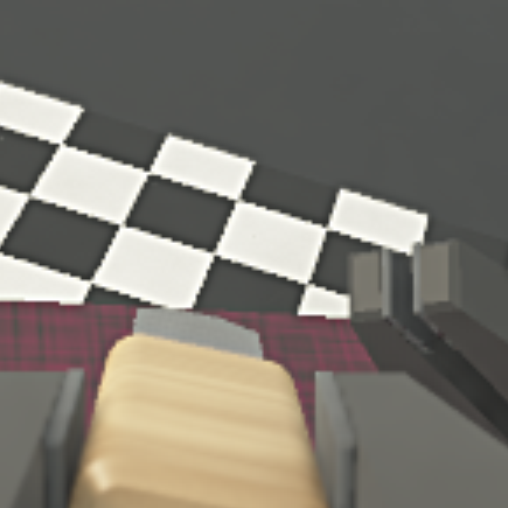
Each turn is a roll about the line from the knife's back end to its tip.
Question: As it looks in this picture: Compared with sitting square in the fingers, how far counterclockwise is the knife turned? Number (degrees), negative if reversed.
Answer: -12
